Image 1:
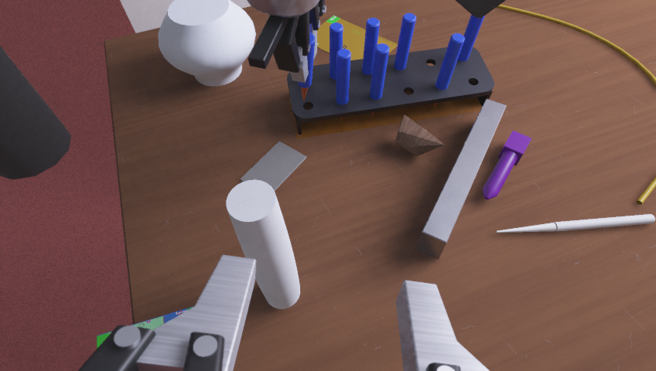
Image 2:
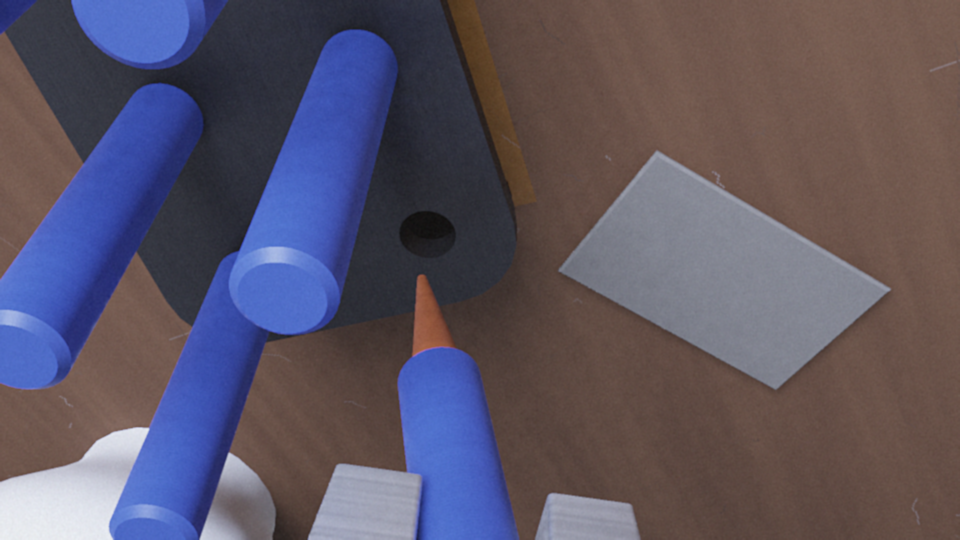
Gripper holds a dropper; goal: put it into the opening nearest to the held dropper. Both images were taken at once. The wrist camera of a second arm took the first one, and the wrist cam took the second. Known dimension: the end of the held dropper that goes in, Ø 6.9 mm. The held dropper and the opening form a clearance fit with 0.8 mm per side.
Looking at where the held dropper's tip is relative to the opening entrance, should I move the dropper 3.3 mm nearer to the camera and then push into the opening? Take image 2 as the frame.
Not yet. Swing the dropper's rear end 9° to the left and 8° further from the camera, pivoting on its tip. Then make that move, and slide it straight in.
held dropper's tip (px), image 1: [303, 99]
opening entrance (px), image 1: [308, 105]
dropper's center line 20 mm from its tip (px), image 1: [304, 86]
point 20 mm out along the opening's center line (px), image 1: [306, 88]
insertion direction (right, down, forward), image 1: [0.01, 0.49, 0.87]
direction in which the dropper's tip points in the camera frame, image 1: [-0.09, 0.31, 0.95]
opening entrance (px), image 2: [427, 234]
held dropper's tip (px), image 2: [422, 278]
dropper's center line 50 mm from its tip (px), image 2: [463, 518]
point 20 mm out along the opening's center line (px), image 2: [414, 318]
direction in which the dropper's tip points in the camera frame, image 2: [-0.13, -0.49, 0.86]
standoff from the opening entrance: 6.6 mm
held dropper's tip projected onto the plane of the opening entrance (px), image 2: [425, 252]
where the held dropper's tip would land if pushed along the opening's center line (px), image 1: [304, 105]
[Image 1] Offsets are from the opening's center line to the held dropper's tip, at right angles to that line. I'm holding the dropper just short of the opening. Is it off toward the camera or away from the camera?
It's off away from the camera.
